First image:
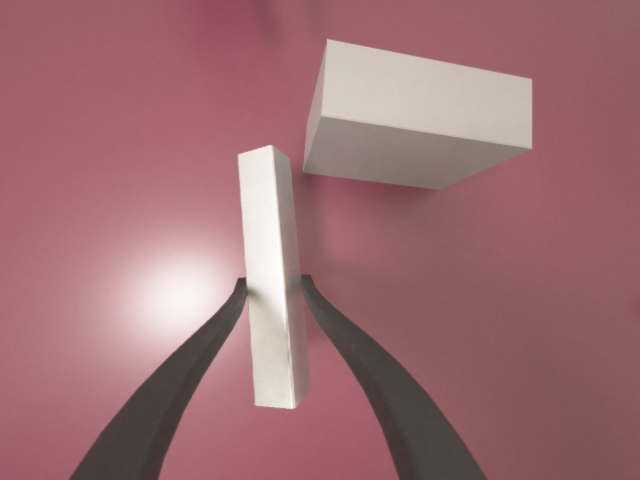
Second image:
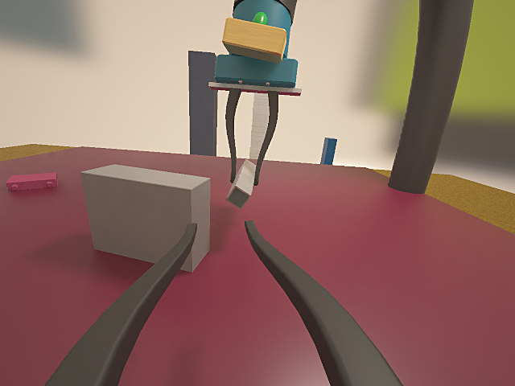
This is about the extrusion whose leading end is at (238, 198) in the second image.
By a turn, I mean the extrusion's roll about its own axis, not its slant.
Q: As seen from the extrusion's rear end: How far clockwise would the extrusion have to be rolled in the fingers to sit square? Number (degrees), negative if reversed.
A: +30
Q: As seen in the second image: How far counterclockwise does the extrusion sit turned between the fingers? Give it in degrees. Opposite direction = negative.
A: -30
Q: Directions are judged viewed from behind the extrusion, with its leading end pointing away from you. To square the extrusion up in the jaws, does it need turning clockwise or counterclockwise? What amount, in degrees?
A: clockwise, 30 deg
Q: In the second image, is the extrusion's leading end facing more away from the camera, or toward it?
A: toward
